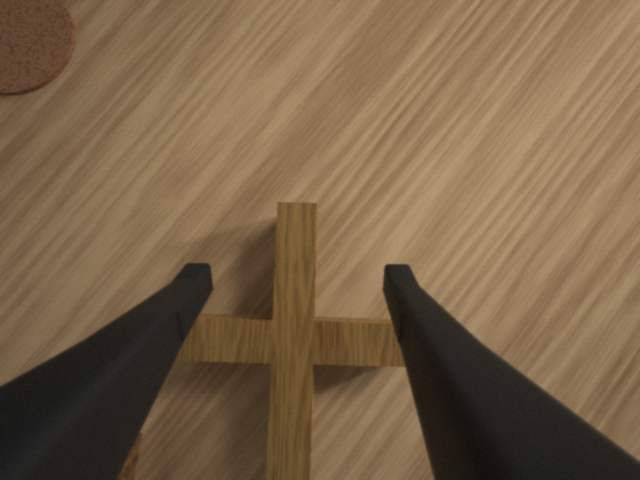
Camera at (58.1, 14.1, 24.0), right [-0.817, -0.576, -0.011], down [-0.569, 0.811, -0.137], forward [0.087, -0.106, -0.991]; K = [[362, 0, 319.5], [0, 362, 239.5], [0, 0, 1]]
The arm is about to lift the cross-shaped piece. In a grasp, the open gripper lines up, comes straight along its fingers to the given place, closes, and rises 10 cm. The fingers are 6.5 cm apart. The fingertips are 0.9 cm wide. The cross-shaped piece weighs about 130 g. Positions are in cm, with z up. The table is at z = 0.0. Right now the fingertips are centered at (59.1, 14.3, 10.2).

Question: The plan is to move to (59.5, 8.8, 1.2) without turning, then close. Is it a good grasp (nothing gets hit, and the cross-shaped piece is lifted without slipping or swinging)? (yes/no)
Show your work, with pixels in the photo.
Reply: Open fingertips: (302, 209) and (403, 209)
Their height above the table: 1.2 cm
Way in: a finger hits the cross-shaped piece at (285, 233).
Answer: no

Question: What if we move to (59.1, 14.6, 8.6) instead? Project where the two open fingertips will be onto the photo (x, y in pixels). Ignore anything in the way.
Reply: (218, 285) and (371, 286)

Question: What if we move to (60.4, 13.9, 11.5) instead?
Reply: (180, 247) and (365, 248)

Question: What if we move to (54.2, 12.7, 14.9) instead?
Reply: (352, 333) and (617, 335)

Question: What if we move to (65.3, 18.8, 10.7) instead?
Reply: (2, 281) and (177, 282)
